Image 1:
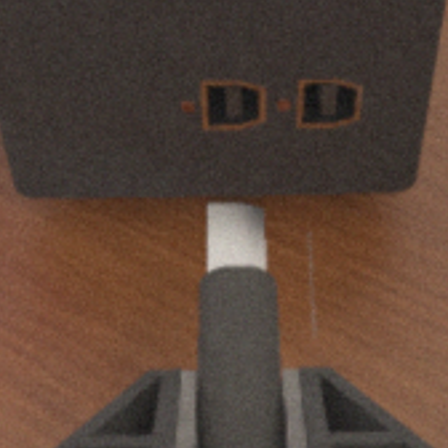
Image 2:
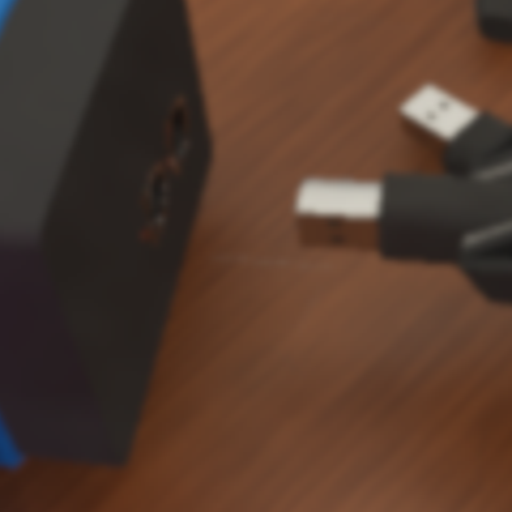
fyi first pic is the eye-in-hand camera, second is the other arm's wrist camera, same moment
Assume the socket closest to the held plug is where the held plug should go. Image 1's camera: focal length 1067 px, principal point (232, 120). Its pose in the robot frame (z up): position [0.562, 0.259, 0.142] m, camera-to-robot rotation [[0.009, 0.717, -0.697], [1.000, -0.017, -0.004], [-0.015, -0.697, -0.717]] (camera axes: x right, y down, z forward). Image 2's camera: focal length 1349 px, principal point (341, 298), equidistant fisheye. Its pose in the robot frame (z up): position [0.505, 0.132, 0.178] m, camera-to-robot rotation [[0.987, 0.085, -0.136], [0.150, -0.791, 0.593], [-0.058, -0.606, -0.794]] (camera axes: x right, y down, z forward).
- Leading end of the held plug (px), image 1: (236, 221)
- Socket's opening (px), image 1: (233, 105)
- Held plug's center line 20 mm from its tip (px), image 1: (239, 348)
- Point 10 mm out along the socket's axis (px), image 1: (234, 154)
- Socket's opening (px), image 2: (156, 199)
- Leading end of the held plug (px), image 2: (301, 209)
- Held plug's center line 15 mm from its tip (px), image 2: (402, 217)
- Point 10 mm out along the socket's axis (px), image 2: (220, 204)
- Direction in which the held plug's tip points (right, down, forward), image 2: [-0.99, -0.08, 0.13]
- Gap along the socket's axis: 22.2 mm
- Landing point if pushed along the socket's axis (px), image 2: (156, 199)
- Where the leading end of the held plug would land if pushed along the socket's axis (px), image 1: (234, 105)
